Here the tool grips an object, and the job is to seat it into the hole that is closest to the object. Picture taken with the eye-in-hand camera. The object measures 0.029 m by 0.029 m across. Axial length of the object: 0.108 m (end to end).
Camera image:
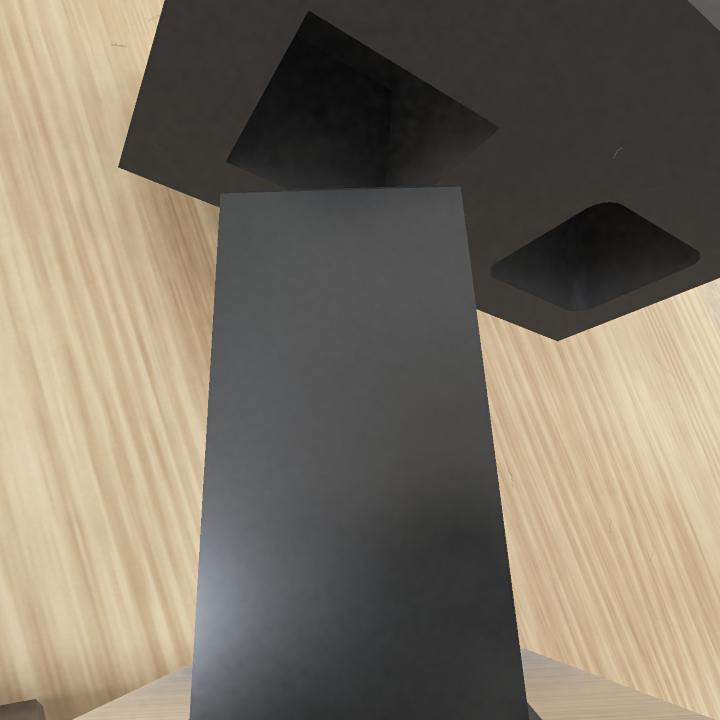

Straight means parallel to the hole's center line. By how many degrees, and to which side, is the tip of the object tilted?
6.8° to the left
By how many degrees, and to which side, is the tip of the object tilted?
6.8° to the left
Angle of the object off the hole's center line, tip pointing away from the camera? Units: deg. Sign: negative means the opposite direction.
-1.1
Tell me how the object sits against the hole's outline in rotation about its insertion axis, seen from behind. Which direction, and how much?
Counterclockwise, 30.7 degrees
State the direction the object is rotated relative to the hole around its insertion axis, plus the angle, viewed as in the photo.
counterclockwise, 30.7°
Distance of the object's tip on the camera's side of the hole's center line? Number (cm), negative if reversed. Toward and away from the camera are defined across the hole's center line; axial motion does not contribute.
+0.02
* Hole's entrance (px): [354, 145]
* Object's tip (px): [343, 247]
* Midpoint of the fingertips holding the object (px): [358, 667]
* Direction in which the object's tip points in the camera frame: [-0.04, -0.94, 0.35]
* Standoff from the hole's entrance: 1.94 cm
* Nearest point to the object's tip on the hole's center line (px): [343, 248]
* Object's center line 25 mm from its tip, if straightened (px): [326, 410]
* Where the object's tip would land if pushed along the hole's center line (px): [353, 144]
